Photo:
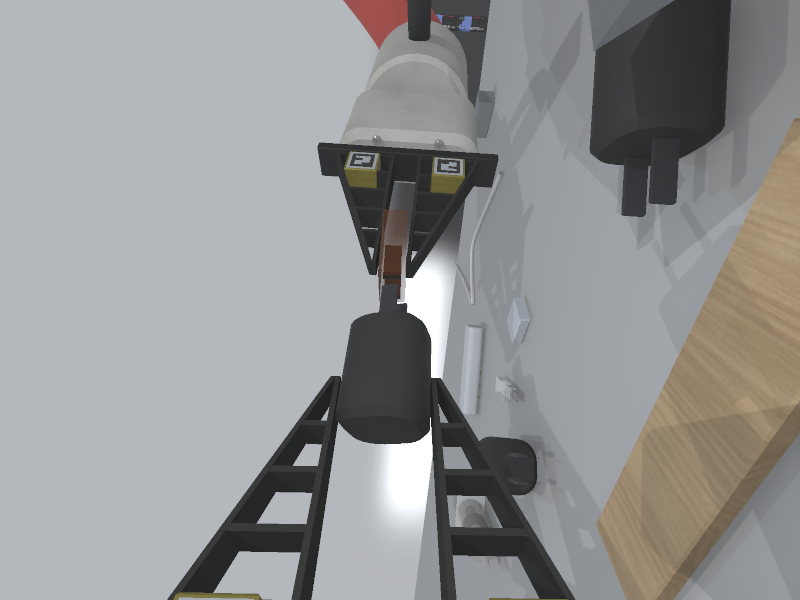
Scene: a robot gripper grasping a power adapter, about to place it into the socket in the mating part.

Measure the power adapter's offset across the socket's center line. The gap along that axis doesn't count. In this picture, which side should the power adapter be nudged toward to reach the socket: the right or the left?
It should be nudged toward the left.
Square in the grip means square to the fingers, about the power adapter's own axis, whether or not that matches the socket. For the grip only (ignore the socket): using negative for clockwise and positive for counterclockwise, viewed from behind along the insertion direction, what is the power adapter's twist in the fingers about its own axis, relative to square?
18°
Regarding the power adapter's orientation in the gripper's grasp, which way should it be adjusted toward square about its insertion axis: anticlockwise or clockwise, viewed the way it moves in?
Clockwise
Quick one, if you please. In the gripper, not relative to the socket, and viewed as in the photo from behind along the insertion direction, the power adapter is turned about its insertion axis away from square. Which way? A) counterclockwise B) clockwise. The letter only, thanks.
A
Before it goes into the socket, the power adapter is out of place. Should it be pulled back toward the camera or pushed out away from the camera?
Pushed out
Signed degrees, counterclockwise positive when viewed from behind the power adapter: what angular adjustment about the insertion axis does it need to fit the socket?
-18
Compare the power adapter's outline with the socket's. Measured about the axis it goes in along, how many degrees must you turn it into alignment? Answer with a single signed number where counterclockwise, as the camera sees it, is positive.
-18 degrees
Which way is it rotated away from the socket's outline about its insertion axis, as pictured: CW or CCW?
CCW
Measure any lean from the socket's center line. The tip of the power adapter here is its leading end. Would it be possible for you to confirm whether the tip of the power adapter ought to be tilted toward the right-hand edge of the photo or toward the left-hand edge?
It ought to be tilted toward the left-hand edge.
